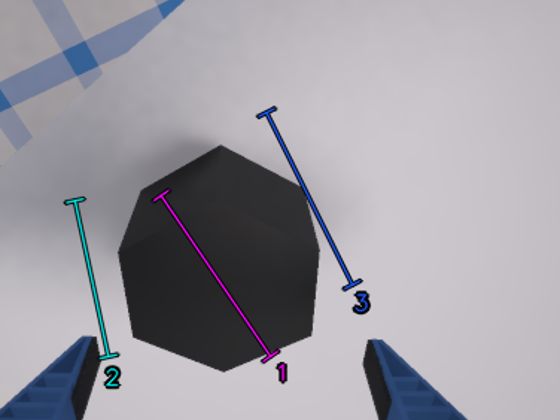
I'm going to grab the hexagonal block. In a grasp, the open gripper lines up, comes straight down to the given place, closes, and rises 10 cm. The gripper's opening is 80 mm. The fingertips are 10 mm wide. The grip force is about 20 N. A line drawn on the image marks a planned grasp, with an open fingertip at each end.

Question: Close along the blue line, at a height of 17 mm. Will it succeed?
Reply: No.
